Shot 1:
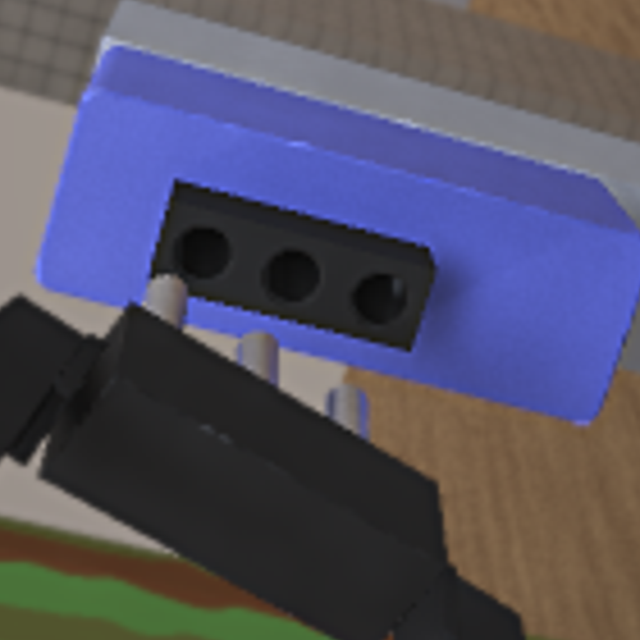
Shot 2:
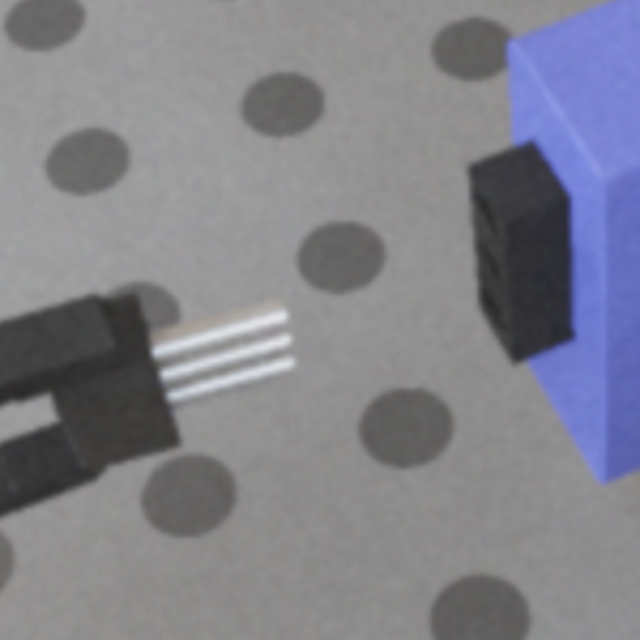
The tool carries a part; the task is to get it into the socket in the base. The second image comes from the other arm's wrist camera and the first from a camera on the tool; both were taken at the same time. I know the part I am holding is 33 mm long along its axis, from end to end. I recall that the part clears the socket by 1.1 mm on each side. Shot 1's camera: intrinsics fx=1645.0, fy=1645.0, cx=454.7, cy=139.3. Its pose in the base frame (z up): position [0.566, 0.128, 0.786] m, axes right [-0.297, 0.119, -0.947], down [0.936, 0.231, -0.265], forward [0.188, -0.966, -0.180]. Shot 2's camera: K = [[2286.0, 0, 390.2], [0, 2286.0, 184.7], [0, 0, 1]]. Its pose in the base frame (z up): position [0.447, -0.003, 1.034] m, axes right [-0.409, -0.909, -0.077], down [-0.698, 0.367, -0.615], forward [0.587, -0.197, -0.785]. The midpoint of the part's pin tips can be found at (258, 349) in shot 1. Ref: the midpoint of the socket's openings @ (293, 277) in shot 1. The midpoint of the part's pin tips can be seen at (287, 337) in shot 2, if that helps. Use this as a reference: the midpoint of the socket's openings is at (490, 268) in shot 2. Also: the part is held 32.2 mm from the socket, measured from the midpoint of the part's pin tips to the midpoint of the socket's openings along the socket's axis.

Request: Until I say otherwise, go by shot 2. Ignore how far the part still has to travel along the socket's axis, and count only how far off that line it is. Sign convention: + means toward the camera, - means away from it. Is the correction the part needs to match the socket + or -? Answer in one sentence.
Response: The correction is -.
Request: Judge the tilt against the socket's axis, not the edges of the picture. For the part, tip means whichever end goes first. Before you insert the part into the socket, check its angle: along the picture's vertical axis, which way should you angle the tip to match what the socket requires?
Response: Up
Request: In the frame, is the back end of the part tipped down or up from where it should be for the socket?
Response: up
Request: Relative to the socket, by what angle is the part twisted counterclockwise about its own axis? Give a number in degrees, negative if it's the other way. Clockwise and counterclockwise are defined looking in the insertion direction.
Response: -19
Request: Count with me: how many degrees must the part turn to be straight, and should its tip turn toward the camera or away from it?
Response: 5 degrees, away from the camera.
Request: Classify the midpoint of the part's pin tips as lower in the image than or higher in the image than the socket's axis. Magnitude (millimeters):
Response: Higher, 2.1 mm
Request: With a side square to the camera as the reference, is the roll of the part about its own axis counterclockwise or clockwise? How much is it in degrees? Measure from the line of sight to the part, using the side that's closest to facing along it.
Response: Counterclockwise, 16 degrees
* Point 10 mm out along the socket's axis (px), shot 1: (295, 302)
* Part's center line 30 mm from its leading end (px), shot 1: (249, 505)
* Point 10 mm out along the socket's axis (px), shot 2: (429, 294)
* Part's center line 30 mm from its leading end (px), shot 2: (82, 394)
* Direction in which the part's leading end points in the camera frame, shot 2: [0.96, -0.26, 0.10]
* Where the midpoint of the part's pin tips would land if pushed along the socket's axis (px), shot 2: (492, 252)
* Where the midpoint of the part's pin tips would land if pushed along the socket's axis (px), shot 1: (257, 261)
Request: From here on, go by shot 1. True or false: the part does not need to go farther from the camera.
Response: False
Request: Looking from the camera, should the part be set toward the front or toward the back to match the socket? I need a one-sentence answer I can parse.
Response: It should be set toward the back.
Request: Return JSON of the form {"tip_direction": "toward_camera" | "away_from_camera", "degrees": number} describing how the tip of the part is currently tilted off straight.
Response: {"tip_direction": "toward_camera", "degrees": 8}
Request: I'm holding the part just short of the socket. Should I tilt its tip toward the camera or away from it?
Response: Away from the camera.
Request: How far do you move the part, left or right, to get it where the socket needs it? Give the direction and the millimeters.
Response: 4.6 mm right
